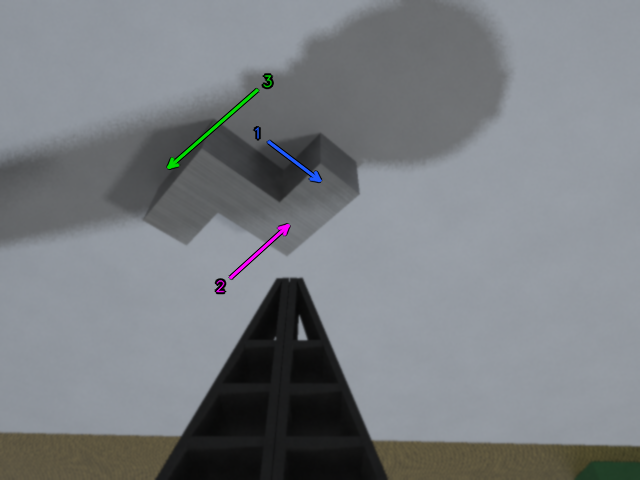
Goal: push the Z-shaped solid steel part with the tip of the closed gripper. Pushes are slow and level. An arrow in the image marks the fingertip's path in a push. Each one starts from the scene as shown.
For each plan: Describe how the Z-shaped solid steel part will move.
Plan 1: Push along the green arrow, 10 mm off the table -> It slides, and turns counterclockwise by about 40° (seen from above).
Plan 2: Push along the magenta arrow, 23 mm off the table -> It slides, and turns counterclockwise by about 25° (seen from above).
